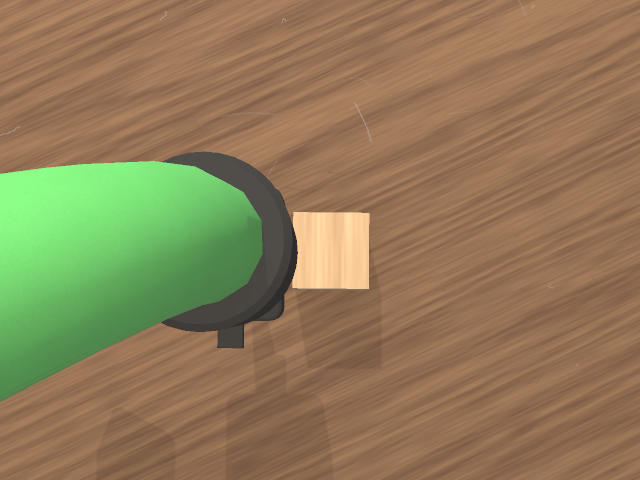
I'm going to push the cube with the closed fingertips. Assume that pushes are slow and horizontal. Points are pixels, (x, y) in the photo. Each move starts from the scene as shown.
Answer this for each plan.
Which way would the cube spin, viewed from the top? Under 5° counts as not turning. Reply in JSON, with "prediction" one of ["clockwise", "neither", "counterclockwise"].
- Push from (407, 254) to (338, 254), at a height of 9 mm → {"prediction": "neither"}
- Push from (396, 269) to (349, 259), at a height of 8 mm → {"prediction": "neither"}
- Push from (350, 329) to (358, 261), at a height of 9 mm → {"prediction": "counterclockwise"}
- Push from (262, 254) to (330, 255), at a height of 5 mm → {"prediction": "neither"}
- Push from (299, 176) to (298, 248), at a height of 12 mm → {"prediction": "counterclockwise"}
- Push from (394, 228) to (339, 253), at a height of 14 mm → {"prediction": "neither"}
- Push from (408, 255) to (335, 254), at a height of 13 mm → {"prediction": "neither"}
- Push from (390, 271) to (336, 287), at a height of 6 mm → {"prediction": "clockwise"}
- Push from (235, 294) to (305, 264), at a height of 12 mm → {"prediction": "neither"}
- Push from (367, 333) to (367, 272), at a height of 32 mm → {"prediction": "counterclockwise"}
